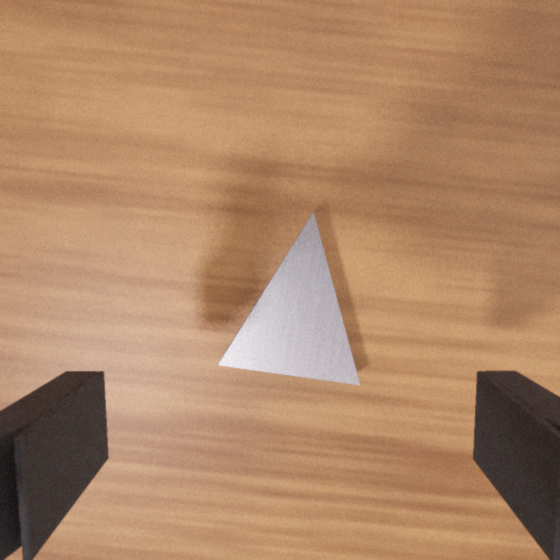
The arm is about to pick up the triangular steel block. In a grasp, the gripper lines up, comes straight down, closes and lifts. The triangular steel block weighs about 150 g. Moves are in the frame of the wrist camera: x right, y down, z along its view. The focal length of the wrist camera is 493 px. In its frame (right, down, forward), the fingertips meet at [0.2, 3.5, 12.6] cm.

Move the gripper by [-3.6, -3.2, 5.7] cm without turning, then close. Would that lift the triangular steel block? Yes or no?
No
